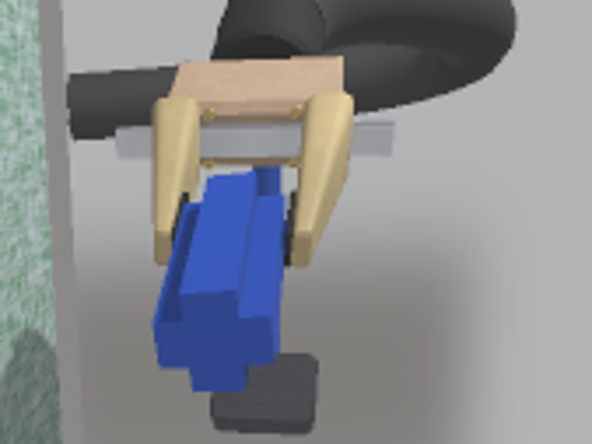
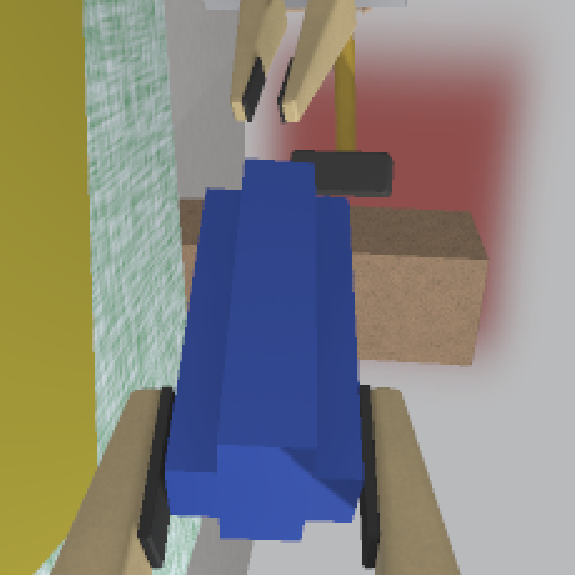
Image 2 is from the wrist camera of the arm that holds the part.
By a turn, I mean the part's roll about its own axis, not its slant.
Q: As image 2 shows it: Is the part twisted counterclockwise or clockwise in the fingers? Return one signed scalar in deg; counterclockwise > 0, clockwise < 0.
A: -5.4
